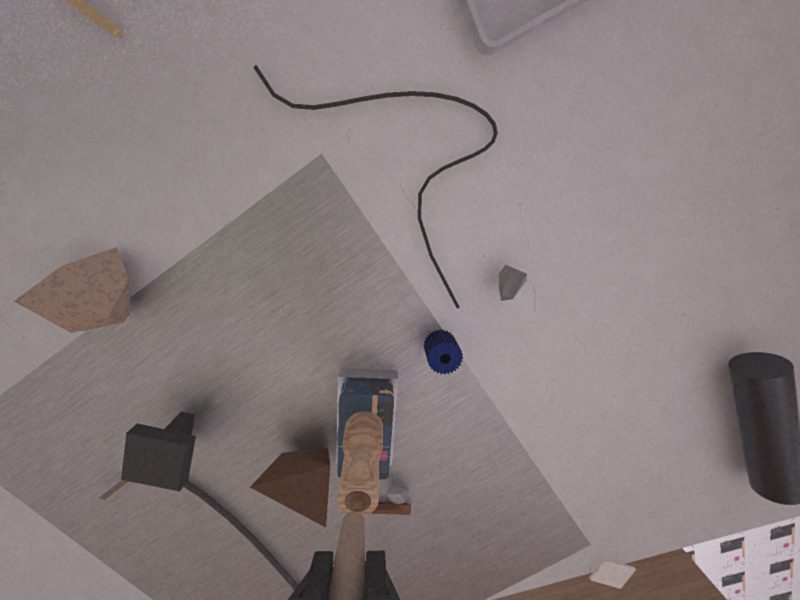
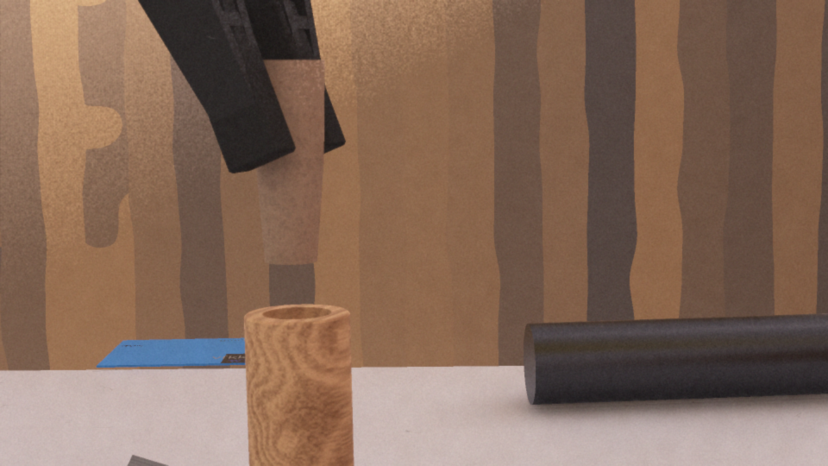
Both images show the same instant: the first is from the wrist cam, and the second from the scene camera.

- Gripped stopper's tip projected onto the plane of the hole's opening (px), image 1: [355, 501]
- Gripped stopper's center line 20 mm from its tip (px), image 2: [289, 149]
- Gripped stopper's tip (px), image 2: [291, 261]
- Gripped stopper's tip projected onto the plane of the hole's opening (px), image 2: [292, 314]
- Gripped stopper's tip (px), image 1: [353, 520]
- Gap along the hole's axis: 9.6 mm
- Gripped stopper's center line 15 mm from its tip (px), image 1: [350, 555]
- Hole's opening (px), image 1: [357, 501]
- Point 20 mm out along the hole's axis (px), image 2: [293, 202]
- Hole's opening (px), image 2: [297, 313]

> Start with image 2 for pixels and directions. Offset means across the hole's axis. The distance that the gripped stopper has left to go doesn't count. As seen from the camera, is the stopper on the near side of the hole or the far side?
near

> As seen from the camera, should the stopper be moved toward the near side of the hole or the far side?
far
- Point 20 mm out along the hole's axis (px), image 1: [353, 544]

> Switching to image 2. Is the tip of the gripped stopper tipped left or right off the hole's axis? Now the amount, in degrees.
1 degree left

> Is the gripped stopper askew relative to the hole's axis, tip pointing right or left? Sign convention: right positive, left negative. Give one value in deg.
-1

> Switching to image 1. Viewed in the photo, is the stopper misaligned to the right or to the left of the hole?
Left
